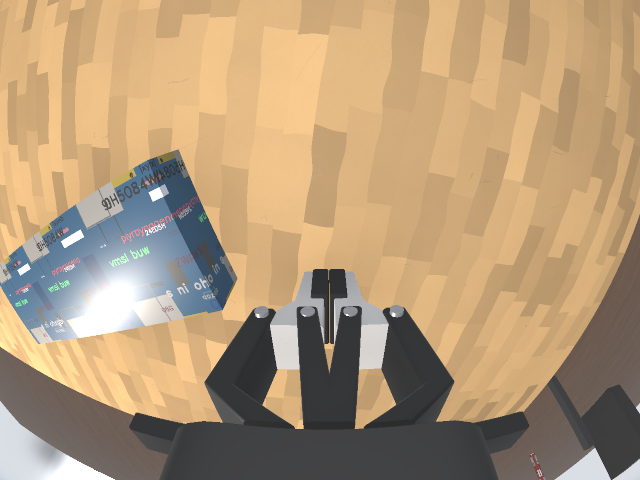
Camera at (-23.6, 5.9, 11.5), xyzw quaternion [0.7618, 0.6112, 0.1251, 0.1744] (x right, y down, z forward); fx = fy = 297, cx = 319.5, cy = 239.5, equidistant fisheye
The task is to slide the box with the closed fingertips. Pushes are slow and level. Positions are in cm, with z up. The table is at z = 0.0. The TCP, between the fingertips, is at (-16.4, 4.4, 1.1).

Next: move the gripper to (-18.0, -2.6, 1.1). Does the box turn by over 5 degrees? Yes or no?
No
